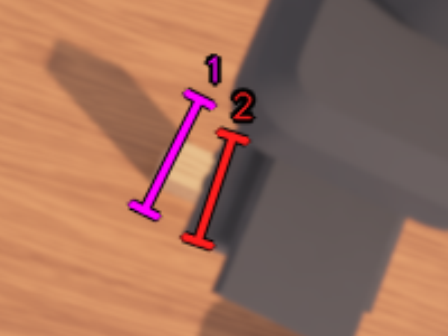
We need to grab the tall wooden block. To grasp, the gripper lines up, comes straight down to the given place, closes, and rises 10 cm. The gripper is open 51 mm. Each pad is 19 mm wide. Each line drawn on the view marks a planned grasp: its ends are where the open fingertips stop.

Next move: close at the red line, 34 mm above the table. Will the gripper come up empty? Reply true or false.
false
